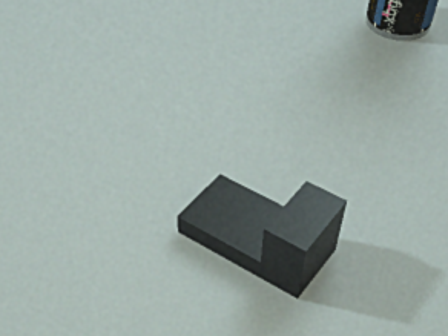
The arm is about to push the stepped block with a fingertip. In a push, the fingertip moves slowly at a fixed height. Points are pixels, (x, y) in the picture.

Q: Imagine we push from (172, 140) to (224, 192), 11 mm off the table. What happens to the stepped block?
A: It slides along with almost no turn.
